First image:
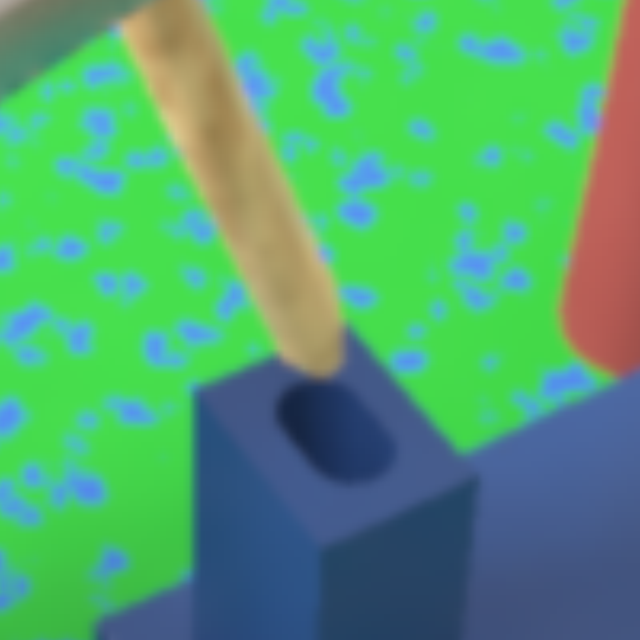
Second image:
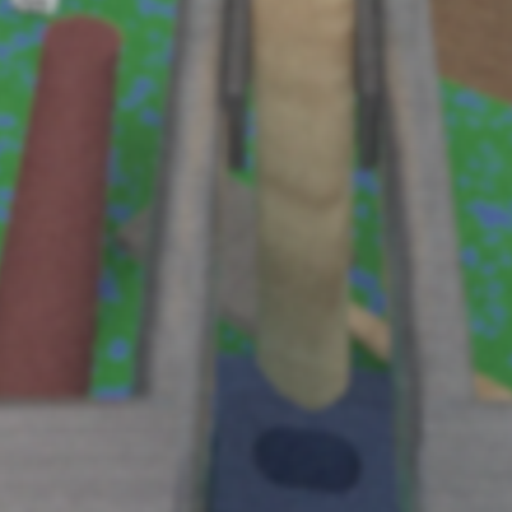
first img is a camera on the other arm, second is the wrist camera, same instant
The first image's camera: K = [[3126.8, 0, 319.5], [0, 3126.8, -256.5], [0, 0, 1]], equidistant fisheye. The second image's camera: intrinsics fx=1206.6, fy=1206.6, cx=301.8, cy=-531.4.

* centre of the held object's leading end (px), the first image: [322, 347]
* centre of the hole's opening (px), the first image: [335, 431]
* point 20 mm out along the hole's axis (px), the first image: [343, 267]
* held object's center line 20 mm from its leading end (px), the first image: [245, 188]
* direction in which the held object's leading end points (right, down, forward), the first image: [0.30, 0.75, 0.59]
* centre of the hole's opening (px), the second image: [307, 458]
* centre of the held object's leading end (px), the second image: [302, 387]
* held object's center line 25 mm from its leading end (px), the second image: [302, 237]
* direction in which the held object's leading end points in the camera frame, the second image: [0.00, 0.92, 0.38]
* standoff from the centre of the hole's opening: 9 mm
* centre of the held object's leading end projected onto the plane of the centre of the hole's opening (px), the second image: [290, 459]
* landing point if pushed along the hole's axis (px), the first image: [318, 418]
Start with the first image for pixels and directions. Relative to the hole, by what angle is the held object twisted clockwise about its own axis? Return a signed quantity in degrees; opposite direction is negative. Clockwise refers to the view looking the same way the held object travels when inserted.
25
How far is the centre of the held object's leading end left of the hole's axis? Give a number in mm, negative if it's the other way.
1
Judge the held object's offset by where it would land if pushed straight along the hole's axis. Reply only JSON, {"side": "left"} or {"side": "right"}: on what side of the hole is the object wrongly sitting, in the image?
{"side": "left"}
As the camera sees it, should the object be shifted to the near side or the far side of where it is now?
the near side
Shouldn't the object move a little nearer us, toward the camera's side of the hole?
Yes
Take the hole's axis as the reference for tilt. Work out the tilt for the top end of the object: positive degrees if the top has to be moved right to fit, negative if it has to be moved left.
+19°
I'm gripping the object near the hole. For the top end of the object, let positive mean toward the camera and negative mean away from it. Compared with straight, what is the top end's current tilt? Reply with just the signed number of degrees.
2
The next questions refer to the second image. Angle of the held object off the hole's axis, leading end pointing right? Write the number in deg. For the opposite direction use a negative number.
6
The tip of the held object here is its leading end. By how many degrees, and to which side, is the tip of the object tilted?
6° to the right
